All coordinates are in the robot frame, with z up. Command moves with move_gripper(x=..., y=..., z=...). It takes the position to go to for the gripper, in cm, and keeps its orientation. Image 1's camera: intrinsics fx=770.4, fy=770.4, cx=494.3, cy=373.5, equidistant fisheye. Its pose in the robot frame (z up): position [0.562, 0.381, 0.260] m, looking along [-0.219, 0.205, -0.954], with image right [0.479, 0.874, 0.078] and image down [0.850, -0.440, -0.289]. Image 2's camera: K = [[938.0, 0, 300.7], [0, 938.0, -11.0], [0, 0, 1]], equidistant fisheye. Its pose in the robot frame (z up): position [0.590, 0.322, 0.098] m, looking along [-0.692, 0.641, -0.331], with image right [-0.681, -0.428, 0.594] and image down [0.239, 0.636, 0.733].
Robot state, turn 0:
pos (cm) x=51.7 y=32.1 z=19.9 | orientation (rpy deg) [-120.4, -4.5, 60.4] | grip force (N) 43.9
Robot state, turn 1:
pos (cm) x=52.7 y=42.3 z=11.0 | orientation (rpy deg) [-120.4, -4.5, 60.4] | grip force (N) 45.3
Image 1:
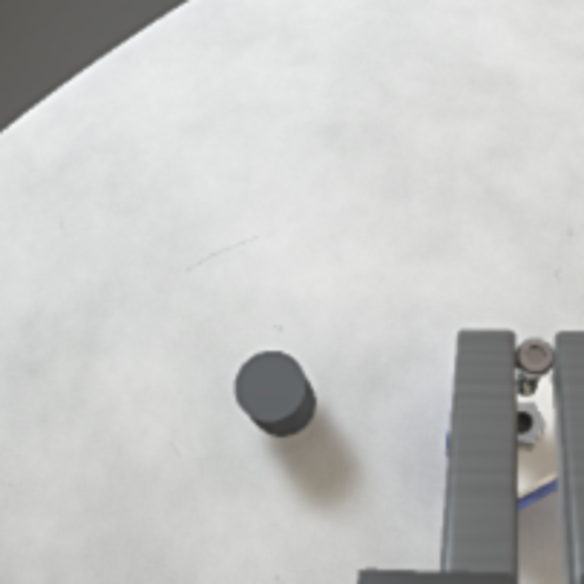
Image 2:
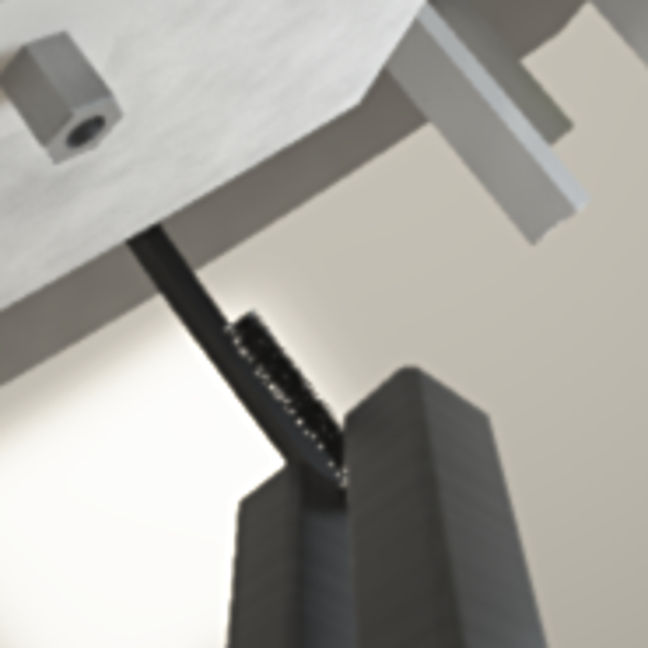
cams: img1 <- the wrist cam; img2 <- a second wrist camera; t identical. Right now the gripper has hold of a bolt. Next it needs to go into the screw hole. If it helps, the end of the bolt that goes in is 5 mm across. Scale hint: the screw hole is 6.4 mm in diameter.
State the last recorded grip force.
45.3 N
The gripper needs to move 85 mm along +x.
move_gripper(x=61.2, y=42.3, z=11.0)
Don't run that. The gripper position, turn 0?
x=51.7 y=32.1 z=19.9
